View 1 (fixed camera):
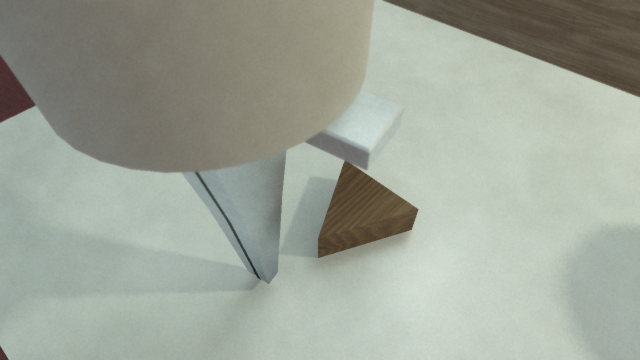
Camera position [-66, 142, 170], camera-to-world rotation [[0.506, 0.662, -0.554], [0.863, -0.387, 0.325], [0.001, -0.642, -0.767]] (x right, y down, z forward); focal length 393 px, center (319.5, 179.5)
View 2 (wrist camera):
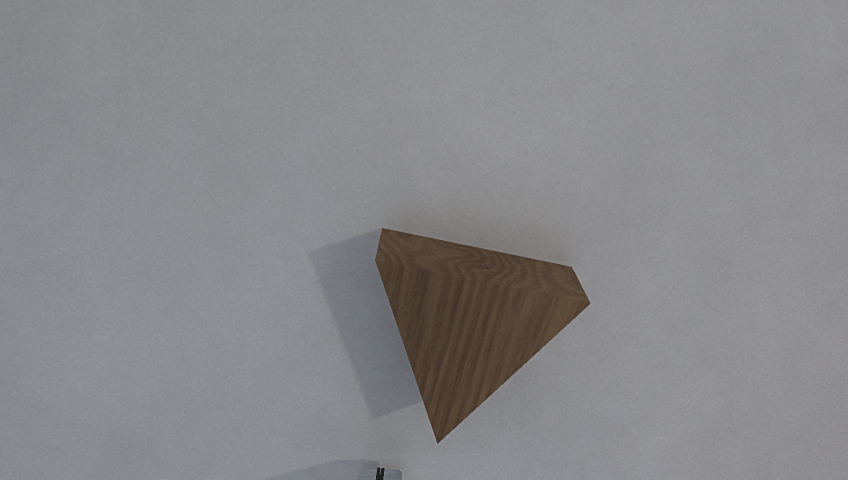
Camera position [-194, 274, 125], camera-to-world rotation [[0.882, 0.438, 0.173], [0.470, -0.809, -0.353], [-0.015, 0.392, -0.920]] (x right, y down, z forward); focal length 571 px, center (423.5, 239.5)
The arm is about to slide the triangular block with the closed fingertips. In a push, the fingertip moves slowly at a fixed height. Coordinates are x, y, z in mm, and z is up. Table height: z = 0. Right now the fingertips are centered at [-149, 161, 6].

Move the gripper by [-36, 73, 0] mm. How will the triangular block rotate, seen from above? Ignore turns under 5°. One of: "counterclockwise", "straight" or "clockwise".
clockwise

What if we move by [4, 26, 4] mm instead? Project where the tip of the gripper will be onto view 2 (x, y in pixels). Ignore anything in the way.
[439, 424]
